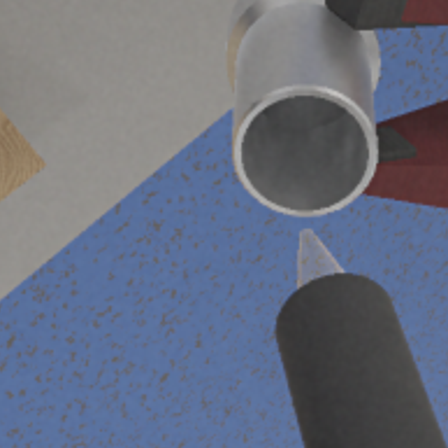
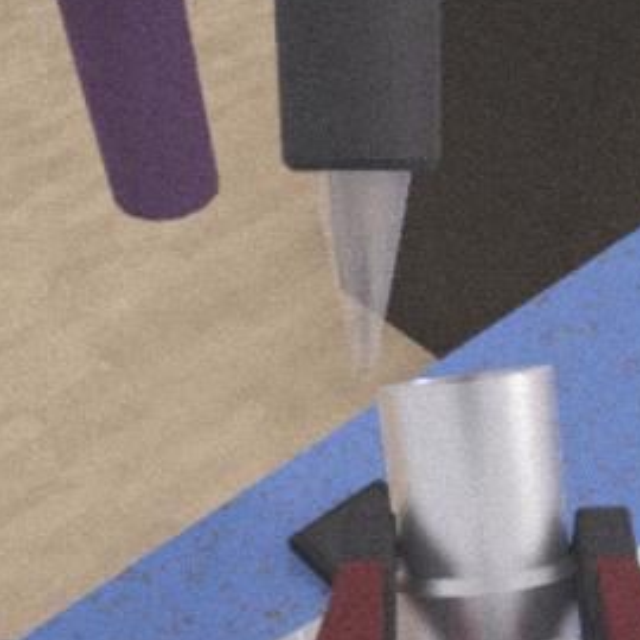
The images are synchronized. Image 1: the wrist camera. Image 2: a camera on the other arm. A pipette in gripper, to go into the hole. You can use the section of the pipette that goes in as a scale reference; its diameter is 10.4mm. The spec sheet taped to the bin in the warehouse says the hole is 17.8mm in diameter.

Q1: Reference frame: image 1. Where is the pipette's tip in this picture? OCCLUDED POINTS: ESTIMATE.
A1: (306, 234)
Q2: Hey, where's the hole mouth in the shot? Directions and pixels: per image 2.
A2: (464, 376)
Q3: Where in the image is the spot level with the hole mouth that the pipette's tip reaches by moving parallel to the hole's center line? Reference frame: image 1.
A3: (306, 225)
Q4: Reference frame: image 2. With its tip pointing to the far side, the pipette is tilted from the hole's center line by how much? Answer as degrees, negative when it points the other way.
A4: 8
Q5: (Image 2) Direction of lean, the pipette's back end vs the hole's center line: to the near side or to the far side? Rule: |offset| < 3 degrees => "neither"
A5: Near side
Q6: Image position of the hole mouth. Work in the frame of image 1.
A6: (304, 156)
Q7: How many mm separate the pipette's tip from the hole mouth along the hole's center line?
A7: 2 mm
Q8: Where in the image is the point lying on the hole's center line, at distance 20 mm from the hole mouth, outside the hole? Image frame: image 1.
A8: (306, 249)
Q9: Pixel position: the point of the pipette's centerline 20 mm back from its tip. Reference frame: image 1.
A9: (333, 318)
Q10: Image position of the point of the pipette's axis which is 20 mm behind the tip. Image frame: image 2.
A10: (361, 175)
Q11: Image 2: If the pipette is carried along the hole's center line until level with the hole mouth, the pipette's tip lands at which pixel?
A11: (368, 388)
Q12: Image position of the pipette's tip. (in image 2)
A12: (365, 369)
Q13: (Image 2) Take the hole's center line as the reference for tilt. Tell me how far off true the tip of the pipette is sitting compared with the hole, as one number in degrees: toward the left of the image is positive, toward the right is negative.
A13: 6°
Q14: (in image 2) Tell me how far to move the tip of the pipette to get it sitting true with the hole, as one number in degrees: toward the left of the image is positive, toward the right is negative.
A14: -6°
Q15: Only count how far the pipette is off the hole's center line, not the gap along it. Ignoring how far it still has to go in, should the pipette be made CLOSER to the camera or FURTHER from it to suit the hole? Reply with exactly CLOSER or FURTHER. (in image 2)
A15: FURTHER
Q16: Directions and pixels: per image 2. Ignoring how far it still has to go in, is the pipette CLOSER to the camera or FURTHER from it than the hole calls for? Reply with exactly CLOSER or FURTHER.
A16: CLOSER
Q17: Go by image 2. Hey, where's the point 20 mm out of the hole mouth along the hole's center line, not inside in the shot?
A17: (444, 191)
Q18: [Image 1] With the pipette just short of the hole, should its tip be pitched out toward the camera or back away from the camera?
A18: Out toward the camera
